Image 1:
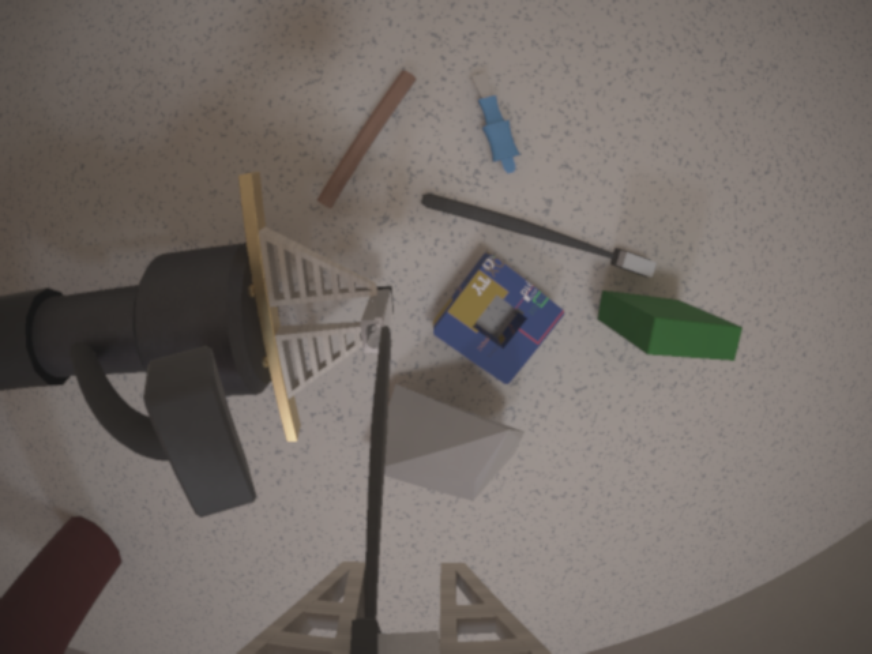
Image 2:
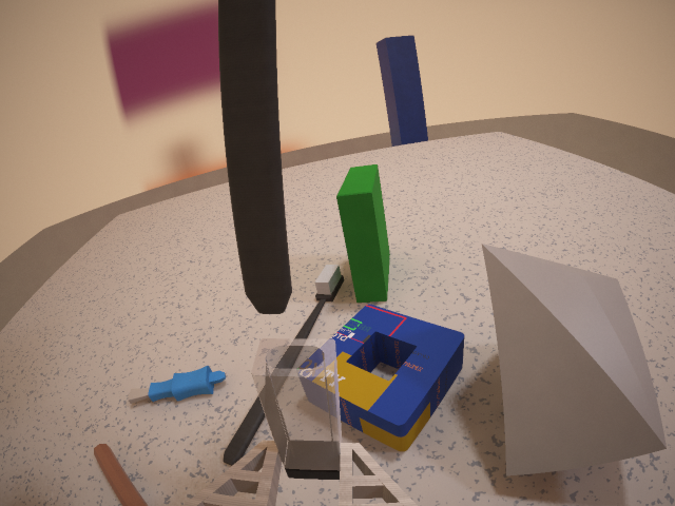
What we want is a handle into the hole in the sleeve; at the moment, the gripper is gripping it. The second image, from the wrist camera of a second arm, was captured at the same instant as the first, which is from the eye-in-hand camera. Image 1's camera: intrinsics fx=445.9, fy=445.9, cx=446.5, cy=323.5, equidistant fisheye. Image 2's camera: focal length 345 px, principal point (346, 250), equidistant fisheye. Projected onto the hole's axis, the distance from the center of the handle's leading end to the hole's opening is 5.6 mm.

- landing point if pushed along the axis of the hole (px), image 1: (387, 325)
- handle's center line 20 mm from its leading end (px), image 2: (257, 203)
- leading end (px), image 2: (271, 310)
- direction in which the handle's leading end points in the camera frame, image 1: [-0.09, -0.40, 0.91]
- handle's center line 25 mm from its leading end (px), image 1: (383, 364)
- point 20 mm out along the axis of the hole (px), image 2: (279, 256)
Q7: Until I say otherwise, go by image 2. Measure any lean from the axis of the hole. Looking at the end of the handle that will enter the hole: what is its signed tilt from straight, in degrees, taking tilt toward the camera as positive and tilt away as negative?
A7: 3°
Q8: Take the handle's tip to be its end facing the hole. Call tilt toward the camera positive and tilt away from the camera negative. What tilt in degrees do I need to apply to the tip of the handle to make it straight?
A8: -3°
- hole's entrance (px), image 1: (373, 336)
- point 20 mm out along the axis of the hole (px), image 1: (367, 360)
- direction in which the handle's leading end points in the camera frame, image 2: [0.01, 0.90, 0.43]
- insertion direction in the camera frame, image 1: [-0.04, -0.39, 0.92]
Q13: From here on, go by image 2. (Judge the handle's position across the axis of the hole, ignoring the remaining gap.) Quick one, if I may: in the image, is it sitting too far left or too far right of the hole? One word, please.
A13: left
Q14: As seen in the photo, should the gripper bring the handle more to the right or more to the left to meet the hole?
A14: It should bring it more to the right.
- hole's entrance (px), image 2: (294, 356)
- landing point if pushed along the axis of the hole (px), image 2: (275, 333)
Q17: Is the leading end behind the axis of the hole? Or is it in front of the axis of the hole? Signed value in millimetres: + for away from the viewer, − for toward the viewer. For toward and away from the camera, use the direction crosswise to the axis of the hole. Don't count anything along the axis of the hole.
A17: 7.0
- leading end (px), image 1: (386, 331)
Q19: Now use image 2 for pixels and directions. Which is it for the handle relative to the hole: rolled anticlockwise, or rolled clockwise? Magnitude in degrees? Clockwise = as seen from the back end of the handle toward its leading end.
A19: 1 degree anticlockwise
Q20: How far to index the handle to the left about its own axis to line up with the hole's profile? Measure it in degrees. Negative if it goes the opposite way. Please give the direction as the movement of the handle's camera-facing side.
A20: 1
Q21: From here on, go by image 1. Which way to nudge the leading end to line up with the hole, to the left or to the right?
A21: left
